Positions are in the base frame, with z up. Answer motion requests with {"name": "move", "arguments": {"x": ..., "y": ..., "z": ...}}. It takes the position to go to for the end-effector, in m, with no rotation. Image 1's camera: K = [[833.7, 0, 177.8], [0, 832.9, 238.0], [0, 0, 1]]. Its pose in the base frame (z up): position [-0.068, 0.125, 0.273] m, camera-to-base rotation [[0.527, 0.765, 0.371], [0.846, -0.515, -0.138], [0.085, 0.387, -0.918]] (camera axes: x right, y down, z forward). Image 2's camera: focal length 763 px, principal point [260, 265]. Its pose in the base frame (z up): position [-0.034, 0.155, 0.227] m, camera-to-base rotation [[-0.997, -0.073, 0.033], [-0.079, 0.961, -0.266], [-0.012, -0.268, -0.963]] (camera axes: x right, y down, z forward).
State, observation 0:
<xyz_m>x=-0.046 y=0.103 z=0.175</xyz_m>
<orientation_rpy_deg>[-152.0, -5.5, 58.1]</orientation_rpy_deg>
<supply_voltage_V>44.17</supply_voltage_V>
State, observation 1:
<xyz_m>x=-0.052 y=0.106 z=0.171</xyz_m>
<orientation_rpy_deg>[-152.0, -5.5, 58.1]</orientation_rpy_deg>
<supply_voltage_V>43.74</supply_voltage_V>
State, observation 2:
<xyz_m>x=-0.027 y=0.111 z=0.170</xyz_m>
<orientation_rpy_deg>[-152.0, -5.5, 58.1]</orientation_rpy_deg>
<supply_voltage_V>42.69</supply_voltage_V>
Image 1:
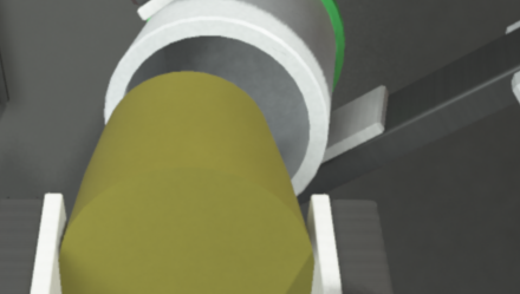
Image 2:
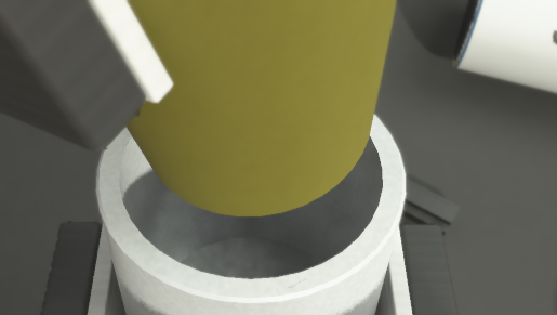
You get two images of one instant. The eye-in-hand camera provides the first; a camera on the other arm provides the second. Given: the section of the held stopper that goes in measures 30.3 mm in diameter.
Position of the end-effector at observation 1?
x=-0.052 y=0.106 z=0.171
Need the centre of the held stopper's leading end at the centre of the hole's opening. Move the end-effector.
{"name": "move", "arguments": {"x": -0.027, "y": 0.116, "z": 0.167}}
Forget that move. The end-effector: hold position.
{"name": "move", "arguments": {"x": -0.027, "y": 0.111, "z": 0.170}}
